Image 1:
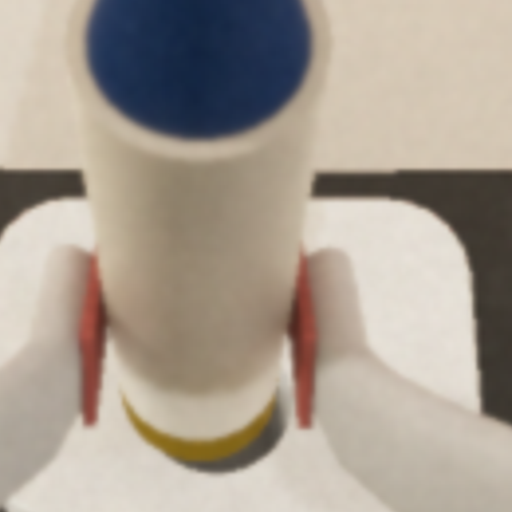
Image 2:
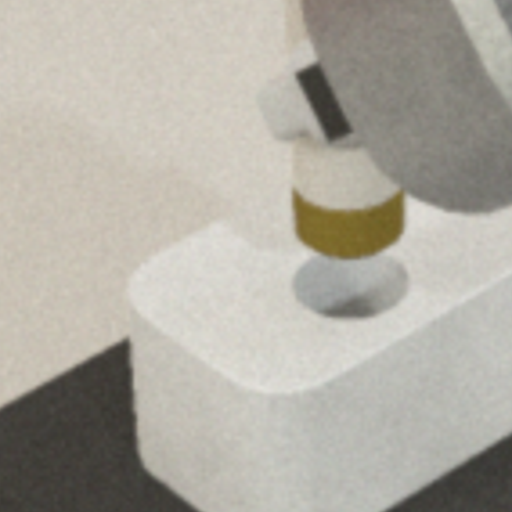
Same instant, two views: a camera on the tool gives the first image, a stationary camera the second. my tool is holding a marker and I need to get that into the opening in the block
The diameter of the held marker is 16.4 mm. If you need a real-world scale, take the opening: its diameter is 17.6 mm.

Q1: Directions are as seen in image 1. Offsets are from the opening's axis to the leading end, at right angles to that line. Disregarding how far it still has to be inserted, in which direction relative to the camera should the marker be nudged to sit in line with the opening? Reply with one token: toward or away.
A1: away
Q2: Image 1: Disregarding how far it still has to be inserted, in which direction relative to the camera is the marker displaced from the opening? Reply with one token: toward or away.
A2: toward
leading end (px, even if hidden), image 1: (198, 389)
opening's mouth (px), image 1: (216, 400)
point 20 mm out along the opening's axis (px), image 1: (219, 344)
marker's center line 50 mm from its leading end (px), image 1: (198, 191)
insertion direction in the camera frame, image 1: [0.00, 0.54, 0.84]
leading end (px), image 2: (349, 229)
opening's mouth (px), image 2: (351, 283)
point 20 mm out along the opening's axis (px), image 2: (347, 175)
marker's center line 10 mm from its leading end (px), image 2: (348, 174)
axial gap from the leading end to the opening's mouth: 13 mm
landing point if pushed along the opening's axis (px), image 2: (351, 296)
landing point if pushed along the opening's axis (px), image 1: (198, 421)
